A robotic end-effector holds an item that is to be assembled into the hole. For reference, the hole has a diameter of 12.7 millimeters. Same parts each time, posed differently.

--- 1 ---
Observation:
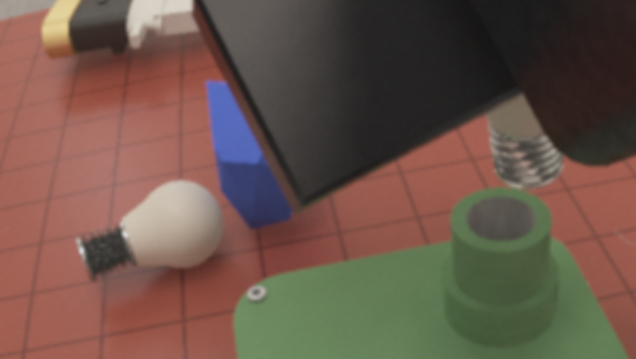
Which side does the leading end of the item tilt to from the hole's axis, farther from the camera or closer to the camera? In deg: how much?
8° farther
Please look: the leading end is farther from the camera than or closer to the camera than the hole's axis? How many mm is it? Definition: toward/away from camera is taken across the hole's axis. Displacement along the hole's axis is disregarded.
2 mm closer
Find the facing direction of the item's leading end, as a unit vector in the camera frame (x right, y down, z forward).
[0.10, 0.66, 0.75]

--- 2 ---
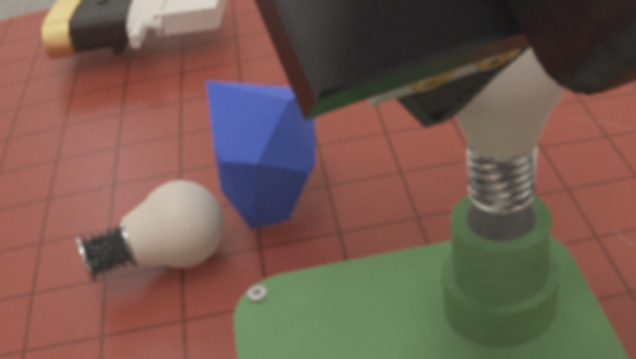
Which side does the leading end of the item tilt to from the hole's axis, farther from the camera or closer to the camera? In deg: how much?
0°
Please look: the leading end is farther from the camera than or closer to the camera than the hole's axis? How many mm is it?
0 mm
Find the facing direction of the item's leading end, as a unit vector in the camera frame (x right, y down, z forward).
[0.01, 0.76, 0.65]

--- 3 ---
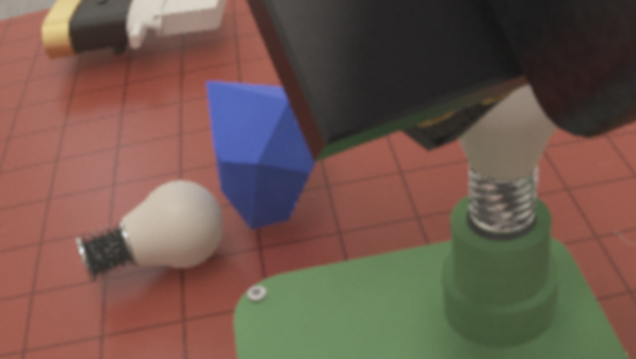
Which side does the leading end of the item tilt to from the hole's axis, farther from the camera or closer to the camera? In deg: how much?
0°
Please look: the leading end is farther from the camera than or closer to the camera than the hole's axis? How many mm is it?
0 mm
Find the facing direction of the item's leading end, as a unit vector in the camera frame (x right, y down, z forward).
[0.01, 0.76, 0.65]

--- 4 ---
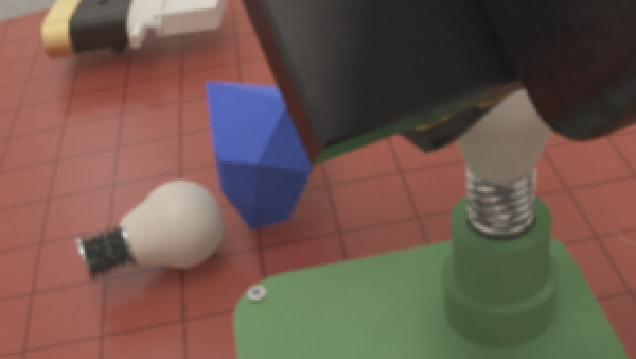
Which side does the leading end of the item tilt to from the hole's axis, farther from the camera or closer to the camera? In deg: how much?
0°
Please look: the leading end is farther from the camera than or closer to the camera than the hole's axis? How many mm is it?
0 mm
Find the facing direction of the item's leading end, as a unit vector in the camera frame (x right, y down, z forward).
[0.01, 0.76, 0.65]

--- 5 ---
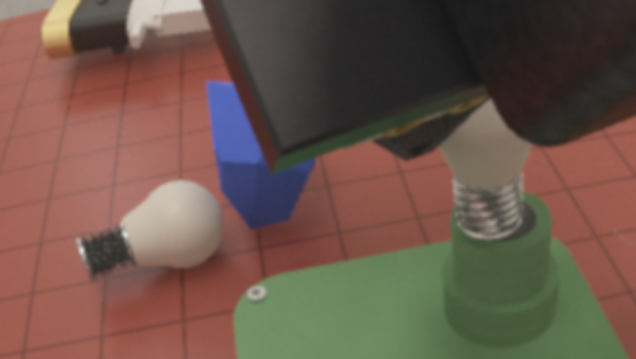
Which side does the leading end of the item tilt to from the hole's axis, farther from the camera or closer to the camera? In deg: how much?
3° farther
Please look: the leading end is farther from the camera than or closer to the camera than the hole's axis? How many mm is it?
1 mm closer
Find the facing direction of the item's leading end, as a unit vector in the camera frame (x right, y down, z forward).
[0.05, 0.73, 0.68]

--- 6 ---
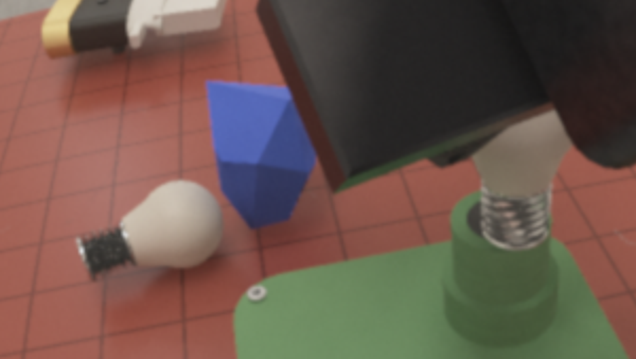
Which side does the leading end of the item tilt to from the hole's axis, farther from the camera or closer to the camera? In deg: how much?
0°
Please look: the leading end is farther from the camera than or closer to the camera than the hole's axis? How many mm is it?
4 mm closer
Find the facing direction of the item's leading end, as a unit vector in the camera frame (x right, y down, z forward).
[0.01, 0.76, 0.65]

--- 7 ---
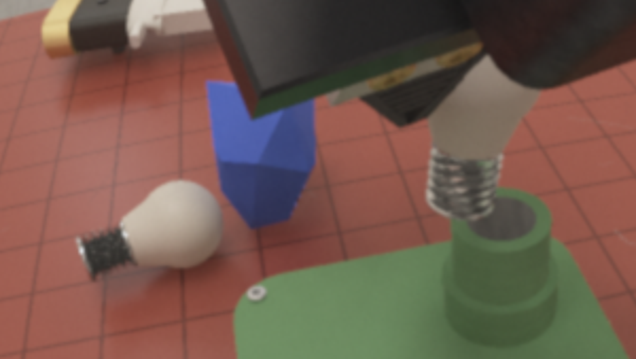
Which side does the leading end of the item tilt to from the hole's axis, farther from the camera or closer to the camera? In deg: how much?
6° closer
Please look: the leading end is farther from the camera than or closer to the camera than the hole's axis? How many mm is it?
4 mm closer
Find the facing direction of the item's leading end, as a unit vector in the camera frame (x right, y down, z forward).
[-0.12, 0.81, 0.57]

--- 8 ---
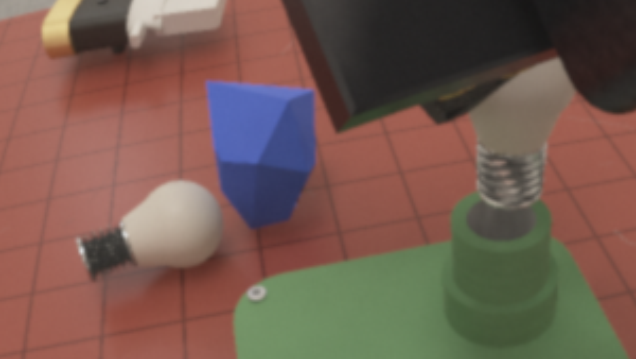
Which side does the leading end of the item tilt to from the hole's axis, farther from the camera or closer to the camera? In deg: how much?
2° farther
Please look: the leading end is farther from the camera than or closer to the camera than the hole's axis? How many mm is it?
1 mm farther
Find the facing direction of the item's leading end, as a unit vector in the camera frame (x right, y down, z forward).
[-0.01, 0.74, 0.67]
